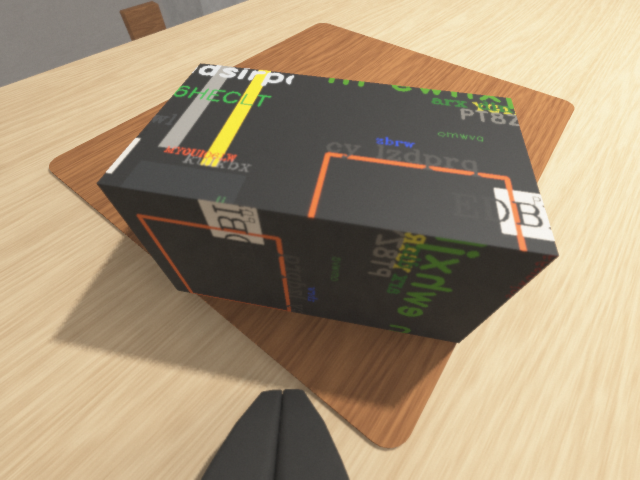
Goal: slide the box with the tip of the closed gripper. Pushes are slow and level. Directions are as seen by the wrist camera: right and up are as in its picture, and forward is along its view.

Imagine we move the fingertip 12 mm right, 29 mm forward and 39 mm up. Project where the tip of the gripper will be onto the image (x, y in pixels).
[318, 274]

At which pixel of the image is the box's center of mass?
[329, 202]

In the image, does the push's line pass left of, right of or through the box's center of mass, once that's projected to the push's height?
Through it

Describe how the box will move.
It slides along with almost no turn.
